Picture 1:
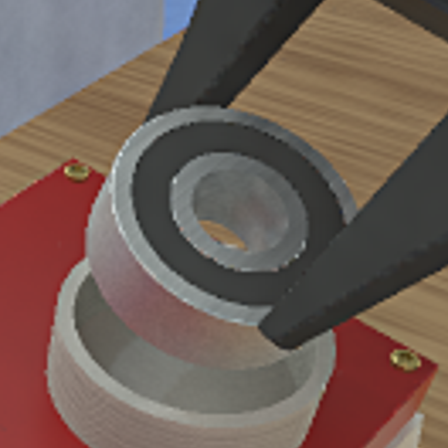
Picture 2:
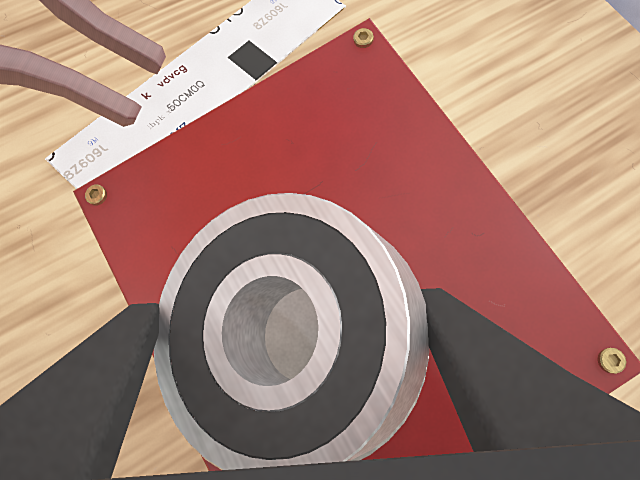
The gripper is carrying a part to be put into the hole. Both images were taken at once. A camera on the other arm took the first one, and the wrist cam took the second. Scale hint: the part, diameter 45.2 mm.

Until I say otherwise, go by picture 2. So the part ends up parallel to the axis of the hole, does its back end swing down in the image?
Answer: no
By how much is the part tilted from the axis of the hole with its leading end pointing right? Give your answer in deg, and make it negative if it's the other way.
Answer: 17
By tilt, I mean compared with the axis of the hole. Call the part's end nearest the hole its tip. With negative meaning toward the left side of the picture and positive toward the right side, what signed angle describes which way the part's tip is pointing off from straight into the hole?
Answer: +17°
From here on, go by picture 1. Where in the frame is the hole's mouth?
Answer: (195, 323)
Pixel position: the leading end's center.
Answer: (207, 259)
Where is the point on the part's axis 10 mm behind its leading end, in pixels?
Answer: (228, 227)
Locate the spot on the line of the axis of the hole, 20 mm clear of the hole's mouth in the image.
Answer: (219, 240)
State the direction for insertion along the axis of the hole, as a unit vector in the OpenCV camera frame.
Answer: [-0.07, 0.69, 0.72]
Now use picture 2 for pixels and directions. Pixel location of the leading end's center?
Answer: (306, 334)
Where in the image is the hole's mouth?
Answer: (302, 339)
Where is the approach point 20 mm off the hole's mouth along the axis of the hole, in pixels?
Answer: (287, 328)
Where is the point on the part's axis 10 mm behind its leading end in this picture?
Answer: (282, 331)
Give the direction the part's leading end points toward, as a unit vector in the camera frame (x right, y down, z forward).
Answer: [0.38, 0.21, 0.90]
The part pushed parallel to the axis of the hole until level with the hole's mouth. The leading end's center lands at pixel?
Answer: (314, 341)
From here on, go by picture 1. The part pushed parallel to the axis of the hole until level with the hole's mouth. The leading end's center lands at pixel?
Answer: (192, 314)
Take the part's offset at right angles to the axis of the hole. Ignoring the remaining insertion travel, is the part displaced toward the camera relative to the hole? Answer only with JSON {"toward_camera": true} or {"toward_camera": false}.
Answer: {"toward_camera": false}
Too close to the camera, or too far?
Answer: Too far.
